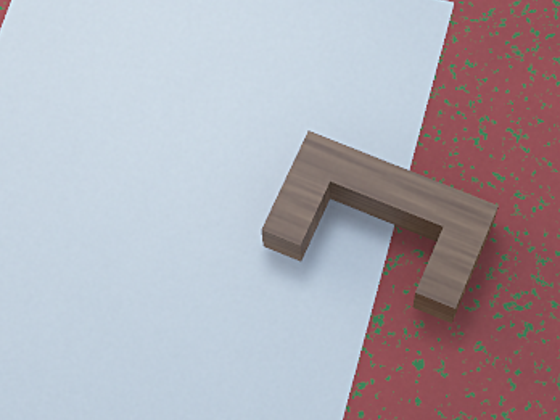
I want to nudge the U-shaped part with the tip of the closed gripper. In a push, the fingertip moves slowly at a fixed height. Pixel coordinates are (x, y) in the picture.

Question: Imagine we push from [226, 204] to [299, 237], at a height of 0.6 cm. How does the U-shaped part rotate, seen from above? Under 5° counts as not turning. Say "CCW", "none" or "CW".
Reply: CCW
